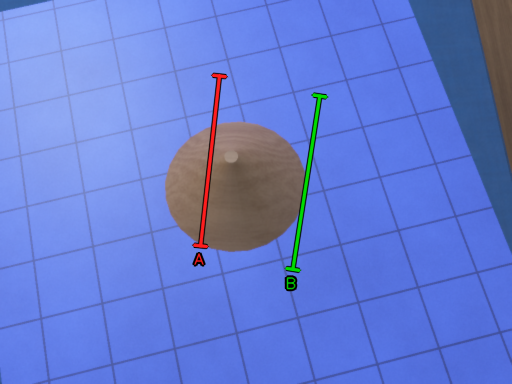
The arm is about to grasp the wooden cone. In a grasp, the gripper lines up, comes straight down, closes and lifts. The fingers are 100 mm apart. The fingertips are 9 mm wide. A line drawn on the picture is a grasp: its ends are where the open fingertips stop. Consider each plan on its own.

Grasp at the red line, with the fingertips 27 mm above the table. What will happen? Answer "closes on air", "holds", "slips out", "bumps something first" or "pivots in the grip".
slips out

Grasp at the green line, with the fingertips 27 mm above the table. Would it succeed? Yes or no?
No

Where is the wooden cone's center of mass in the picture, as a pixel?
(234, 177)
